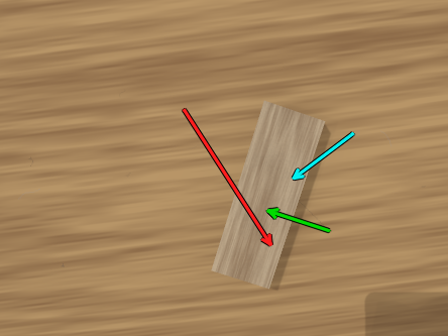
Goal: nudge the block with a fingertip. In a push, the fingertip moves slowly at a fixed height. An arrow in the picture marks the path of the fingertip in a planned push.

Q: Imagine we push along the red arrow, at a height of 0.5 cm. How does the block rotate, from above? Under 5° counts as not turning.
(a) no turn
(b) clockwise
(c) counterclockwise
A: c
